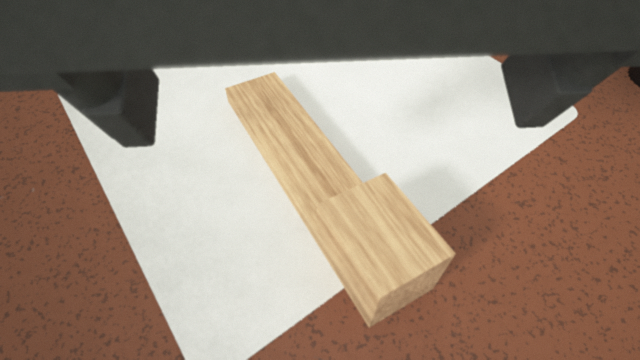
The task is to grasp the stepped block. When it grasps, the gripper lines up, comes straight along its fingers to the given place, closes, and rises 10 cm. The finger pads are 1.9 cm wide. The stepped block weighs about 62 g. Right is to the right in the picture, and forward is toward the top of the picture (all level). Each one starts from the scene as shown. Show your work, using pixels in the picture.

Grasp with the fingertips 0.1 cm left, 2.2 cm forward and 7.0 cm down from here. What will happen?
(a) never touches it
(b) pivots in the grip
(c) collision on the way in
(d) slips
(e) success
Open fingertips: [218, 193] and [432, 181]
Their height above the table: 2.4 cm
Way in: clear.
The fingers overlap it by 1.6 cm from their tips.
They meet a corner or a slope.
That's too steep for friction to hold.
Answer: d

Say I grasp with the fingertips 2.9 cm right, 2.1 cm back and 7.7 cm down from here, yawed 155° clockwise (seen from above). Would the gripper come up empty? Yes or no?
Open fingertips: [290, 340] and [487, 228]
Their height above the table: 1.6 cm
Way in: clear.
The fingers overlap it by 2.4 cm from their tips.
Width at the pads: 3.4 cm
Once gripped, the pads press on it head-on.
Weight: about 62 g
Center of mass: [332, 193]
The pads can hold that.
Answer: No

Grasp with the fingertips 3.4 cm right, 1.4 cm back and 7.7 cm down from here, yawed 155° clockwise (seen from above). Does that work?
Open fingertips: [304, 322] and [494, 215]
Their height above the table: 1.7 cm
Way in: clear.
The fingers overlap it by 2.3 cm from their tips.
Width at the pads: 3.5 cm
Once gripped, the pads press on it head-on.
Weight: about 62 g
Center of mass: [332, 193]
The pads can hold that.
Answer: Yes.
